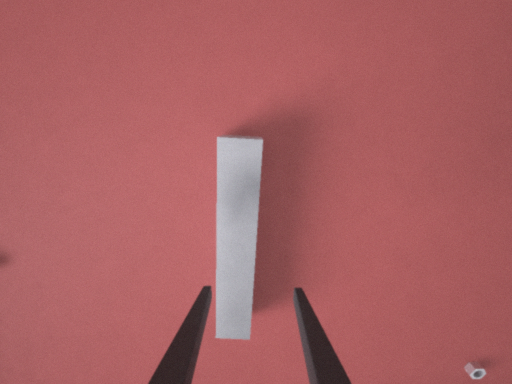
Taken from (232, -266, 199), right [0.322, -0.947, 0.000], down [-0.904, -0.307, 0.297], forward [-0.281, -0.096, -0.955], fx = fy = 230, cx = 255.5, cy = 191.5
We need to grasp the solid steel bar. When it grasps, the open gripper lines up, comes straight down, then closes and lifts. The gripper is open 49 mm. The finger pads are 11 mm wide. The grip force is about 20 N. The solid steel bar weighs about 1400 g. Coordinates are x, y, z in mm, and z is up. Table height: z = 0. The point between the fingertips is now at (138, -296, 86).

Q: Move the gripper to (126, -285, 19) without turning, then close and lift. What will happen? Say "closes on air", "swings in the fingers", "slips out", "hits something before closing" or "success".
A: success

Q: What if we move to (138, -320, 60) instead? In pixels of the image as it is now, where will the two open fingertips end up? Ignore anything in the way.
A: (250, 274) and (318, 276)

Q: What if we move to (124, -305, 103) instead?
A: (215, 339) and (304, 340)
